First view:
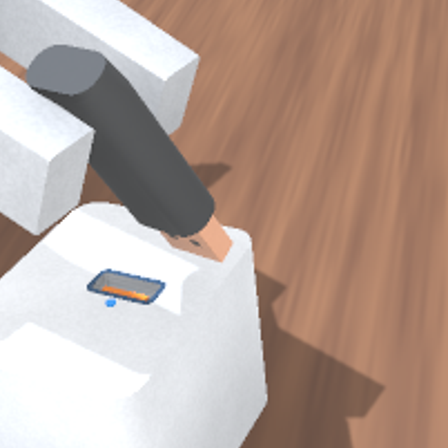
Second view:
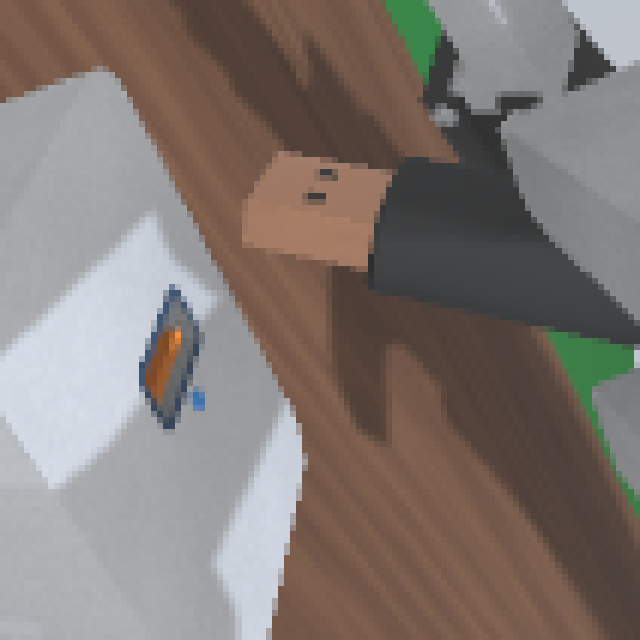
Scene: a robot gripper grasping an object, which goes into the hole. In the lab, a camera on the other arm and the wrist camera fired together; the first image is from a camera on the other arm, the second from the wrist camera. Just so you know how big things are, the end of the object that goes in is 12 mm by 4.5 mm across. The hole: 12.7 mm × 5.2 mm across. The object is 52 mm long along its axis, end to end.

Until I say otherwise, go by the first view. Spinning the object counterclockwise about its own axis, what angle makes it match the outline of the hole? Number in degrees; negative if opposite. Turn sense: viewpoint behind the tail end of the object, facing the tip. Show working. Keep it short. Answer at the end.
Across its tip, its midline runs from (196, 255) to (208, 234)
Matched to the hole, that would run from (198, 255) to (206, 234)
So it's rolled about 9° clockwise
=> +9

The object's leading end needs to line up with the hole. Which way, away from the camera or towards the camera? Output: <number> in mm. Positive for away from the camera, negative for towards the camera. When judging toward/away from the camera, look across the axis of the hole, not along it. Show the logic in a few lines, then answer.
The first view: tip at (202, 245), hole at (126, 286)
The second view: tip at (259, 195), hole at (171, 356)
Let g be the gap along the axis, d the offset away from the first view's camera, and s the offset to the right in the first view
s ≈ 15.1 mm
In the first view it looks 4.6 mm out along the axis: 0.81 g + 0.59 d - 0.03 s = 4.6
In the second view it looks 11.4 mm out along the axis: 0.9 g - 0.41 d + 0.15 s = 11.4
Solving: g = 8.6 mm, d = -3.3 mm
=> +3.3

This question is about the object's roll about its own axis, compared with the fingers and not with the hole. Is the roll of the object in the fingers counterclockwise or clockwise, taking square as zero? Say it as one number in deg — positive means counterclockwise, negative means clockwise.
-3

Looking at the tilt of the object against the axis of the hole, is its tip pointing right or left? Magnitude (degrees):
Right, 20°

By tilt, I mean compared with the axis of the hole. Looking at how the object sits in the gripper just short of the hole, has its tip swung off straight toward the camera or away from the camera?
Its tip has swung 19° away from the camera.

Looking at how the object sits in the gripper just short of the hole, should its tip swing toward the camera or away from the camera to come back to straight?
Its tip should swing 19° toward the camera.
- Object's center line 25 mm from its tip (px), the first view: (143, 168)
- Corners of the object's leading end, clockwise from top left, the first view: (183, 227), (234, 242), (222, 263), (171, 247)
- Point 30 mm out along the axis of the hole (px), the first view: (102, 147)
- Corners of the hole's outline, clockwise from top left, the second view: (174, 292), (197, 334), (167, 423), (142, 380)
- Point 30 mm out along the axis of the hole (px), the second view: (499, 283)
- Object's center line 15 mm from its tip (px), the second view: (418, 227)
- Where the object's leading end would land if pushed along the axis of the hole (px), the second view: (178, 218)
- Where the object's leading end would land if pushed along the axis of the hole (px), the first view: (207, 283)

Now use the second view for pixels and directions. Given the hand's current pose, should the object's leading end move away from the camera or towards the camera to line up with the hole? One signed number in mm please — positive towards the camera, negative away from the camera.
+9.0

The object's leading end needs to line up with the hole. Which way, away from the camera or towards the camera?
Towards

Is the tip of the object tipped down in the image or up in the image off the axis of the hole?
Up

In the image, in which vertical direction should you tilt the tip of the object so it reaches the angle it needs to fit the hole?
Down

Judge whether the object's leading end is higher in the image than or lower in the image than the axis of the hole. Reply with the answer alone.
Higher
